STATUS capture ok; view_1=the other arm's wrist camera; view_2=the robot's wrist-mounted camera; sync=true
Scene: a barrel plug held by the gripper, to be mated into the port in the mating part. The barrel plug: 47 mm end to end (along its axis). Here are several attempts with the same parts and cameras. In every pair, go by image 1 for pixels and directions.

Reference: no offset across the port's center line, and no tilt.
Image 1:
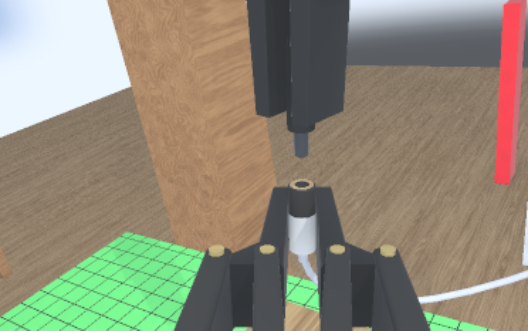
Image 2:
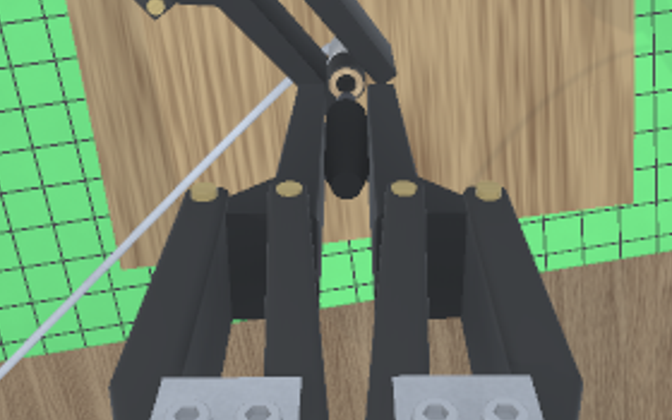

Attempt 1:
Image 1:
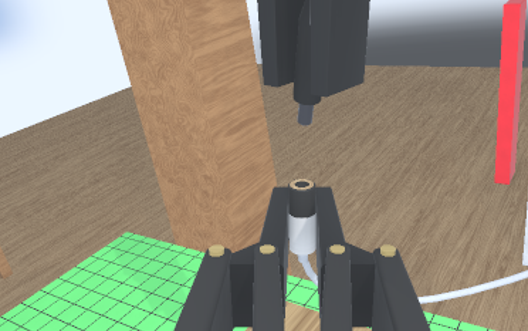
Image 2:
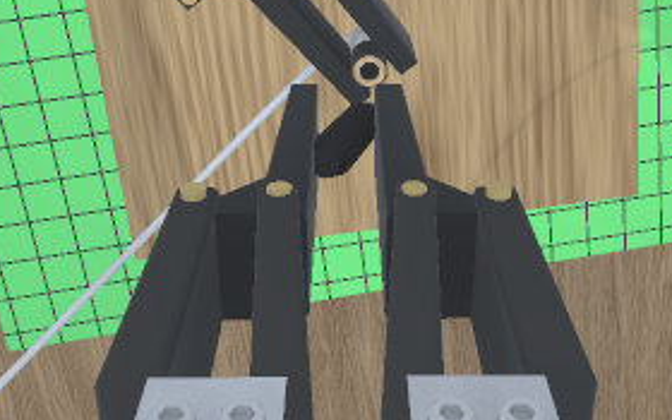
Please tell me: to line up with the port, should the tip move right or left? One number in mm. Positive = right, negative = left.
-1

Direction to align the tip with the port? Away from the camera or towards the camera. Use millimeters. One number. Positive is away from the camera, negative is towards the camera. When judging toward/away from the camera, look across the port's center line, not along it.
-2

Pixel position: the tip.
[304, 122]

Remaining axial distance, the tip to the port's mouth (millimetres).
24 mm

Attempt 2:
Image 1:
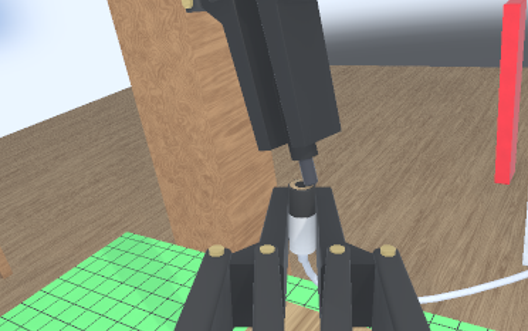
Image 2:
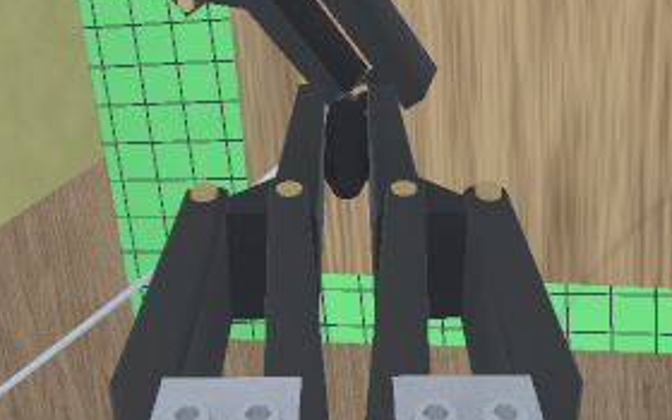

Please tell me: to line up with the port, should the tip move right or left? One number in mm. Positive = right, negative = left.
-4

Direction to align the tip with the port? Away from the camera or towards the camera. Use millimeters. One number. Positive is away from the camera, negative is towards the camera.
3

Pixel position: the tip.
[311, 184]

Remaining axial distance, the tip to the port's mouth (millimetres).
1 mm

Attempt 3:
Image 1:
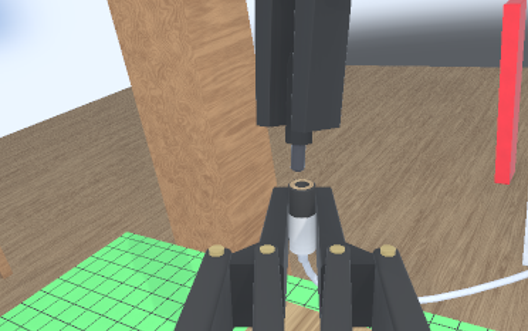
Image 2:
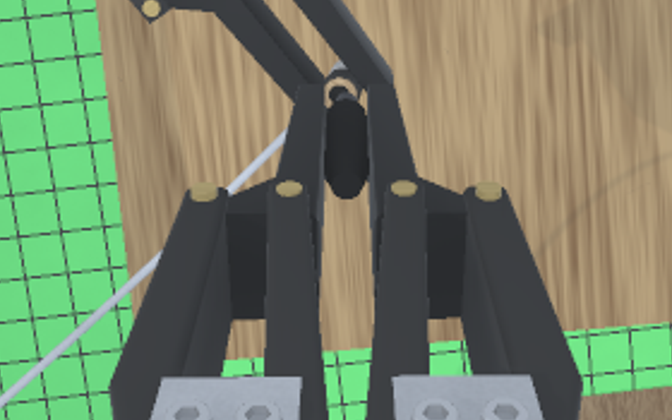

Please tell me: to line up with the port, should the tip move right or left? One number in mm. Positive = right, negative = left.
2

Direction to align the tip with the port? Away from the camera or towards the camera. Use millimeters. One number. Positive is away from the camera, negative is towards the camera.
-2

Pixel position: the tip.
[297, 170]

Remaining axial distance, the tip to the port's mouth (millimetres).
5 mm

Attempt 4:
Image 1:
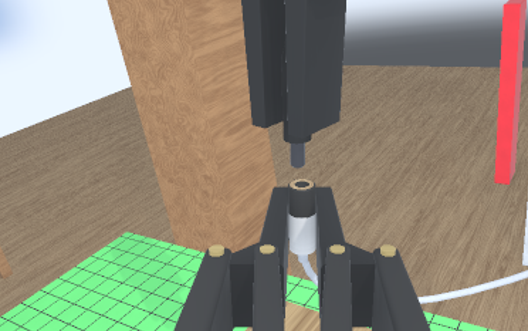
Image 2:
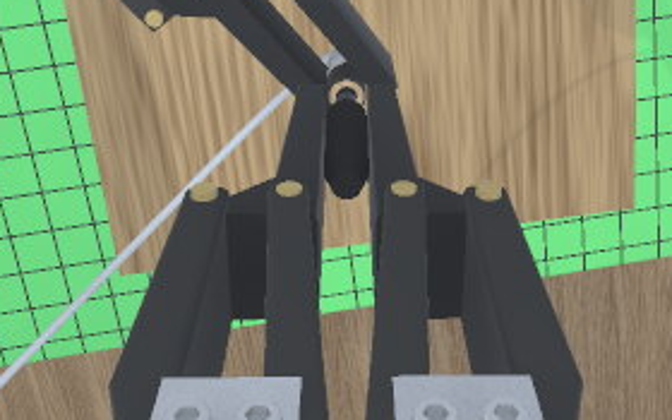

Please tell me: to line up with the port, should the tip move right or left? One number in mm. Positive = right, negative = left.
1

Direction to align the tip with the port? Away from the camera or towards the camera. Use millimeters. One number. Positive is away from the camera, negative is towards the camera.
2

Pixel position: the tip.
[297, 166]

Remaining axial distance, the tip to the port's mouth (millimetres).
9 mm
